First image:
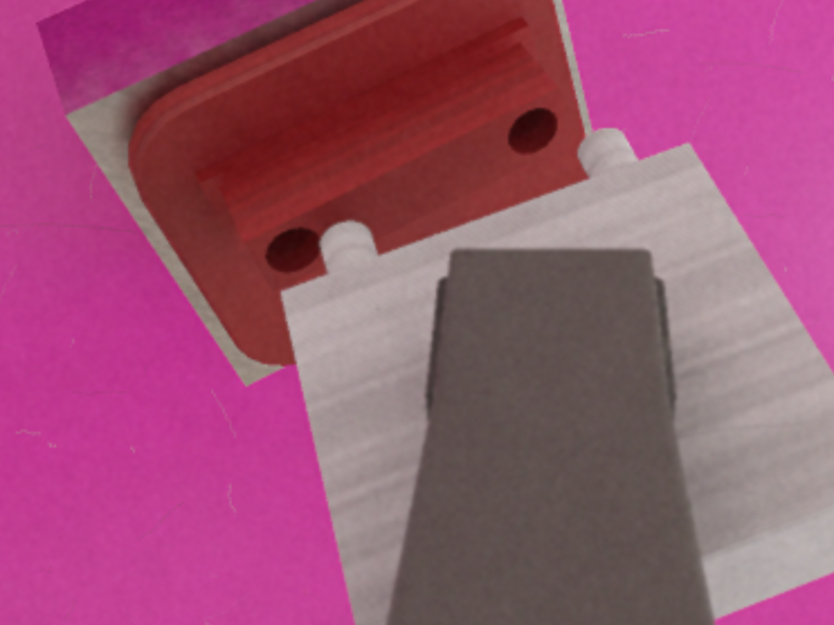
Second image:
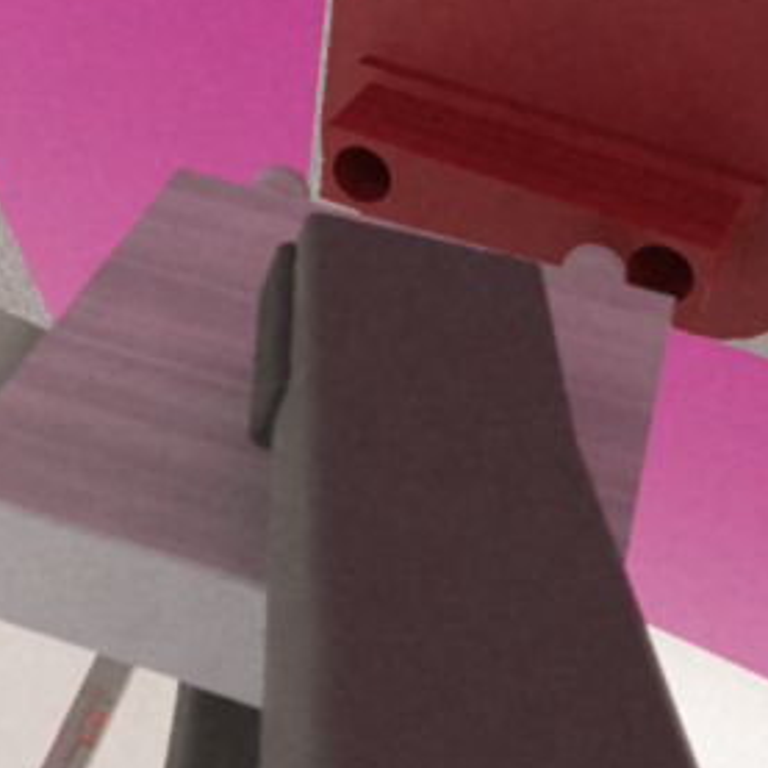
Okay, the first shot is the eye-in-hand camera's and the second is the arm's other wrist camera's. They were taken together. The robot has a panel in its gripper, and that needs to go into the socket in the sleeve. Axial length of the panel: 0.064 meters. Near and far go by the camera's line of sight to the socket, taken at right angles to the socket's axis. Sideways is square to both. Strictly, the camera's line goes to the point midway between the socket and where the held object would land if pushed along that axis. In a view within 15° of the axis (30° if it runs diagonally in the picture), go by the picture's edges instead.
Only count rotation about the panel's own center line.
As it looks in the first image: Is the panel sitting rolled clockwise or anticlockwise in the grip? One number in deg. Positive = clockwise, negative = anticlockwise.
-11.8

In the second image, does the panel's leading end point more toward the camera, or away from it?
Away

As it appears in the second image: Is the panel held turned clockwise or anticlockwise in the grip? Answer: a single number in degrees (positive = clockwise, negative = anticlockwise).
-11.8
